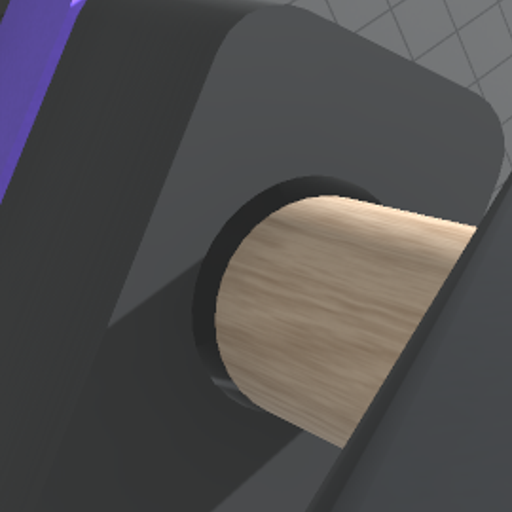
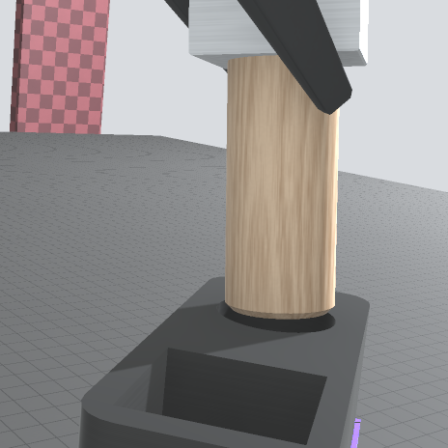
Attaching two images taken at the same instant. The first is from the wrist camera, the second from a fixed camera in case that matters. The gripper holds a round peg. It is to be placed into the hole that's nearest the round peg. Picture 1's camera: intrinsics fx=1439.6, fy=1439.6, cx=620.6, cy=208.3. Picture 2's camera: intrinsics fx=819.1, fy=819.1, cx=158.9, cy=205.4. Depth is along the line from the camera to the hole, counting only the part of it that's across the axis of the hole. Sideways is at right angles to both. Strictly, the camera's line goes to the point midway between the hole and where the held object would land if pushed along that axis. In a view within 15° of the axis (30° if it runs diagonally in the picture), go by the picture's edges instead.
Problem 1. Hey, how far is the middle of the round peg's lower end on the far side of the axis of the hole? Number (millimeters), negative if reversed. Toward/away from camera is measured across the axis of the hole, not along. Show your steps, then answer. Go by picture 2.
Picture 2: tip at (279, 308), hole at (275, 313)
Picture 1: tip at (315, 306), hole at (305, 295)
Let g be the gap along the axis, d the offset away from picture 2's camera, and s the offset to the right in picture 2
s ≈ 0.8 mm
In picture 2 it looks 1.3 mm out along the axis: 0.96 g + 0.28 d = 1.3
In picture 1 it looks 0.6 mm across the axis (down is positive): -0.97 d - 0.23 s = 0.6
Solving: g = 1.6 mm, d = -0.8 mm
So: -0.8
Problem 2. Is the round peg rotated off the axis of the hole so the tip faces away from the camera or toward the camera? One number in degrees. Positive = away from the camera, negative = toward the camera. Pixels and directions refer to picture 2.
-4
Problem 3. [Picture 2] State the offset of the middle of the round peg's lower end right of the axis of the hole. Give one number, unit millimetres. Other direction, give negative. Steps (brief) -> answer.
Tip at (279, 308), hole at (275, 313)
Gap along the axis ≈ 1.5 mm
Pushed straight in, it lands at (278, 314)
Its miss has a component of 3.0 px right
Scale that way ≈ 3.99 px/mm
Offset = 3.0 / 3.99 = 0.8 mm
So: 0.8
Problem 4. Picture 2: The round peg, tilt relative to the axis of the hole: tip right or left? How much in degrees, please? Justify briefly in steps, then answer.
Tip at (279, 308)
50 mm back along its center line: (282, 109)
If it were straight, that would be at (301, 110)
The difference has a component of 18.5 px left
At about 4.12 px/mm, that's 18.5 / 4.12 = 4.5 mm
Its back end leans asin(4.5 / 50) = 5° that way, so its tip points right
So: Right, 5°
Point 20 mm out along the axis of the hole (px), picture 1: (399, 339)
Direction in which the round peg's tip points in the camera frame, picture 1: [-0.64, -0.12, 0.76]
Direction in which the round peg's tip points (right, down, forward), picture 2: [-0.01, 1.00, 0.08]
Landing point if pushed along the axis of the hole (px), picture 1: (308, 303)
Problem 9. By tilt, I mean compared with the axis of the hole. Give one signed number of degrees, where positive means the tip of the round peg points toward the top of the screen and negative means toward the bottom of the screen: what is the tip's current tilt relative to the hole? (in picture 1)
-3
